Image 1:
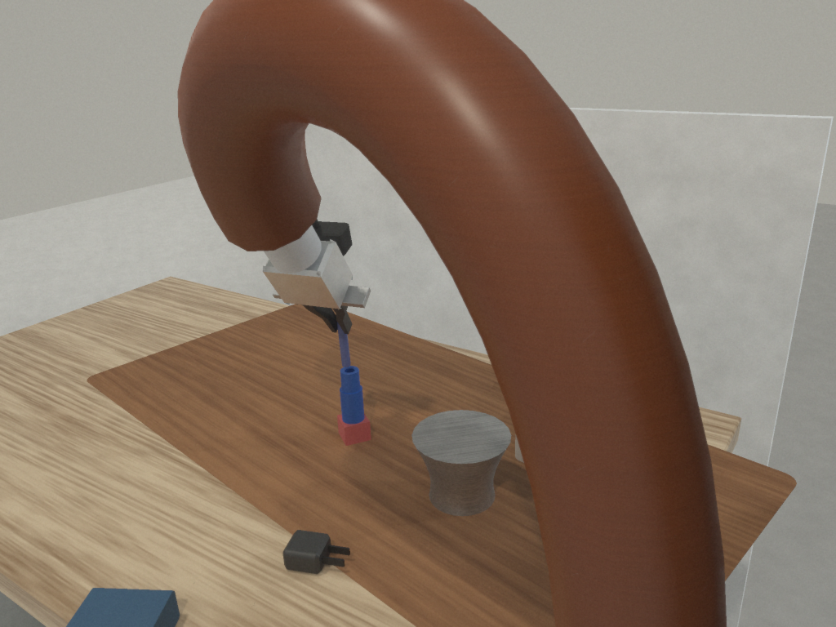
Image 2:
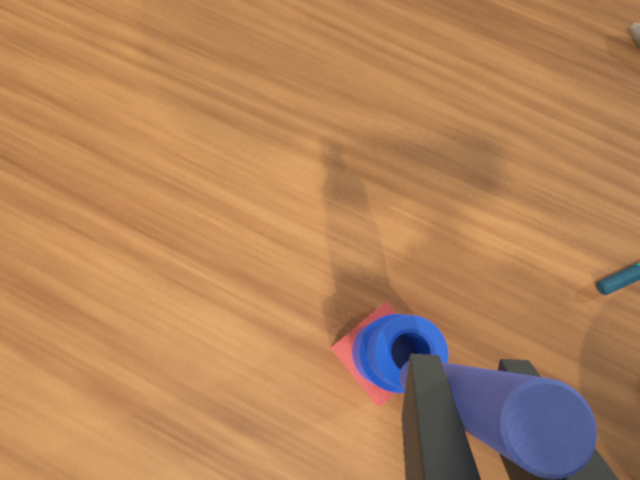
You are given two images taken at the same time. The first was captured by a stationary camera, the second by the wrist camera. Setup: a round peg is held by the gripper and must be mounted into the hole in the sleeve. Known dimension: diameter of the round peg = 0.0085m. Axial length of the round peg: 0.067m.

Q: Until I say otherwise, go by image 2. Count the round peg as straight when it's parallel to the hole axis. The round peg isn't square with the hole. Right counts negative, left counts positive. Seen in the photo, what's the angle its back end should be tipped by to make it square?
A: -1.6°
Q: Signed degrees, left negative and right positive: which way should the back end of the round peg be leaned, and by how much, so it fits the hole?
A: +1.6°
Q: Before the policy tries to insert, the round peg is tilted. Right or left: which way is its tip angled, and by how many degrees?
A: Right, 1.6 degrees
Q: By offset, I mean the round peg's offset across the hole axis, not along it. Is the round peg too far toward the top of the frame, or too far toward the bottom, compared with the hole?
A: Too far toward the bottom
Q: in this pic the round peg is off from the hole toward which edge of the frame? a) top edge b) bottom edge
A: b
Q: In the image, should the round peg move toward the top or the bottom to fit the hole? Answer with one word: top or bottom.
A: top
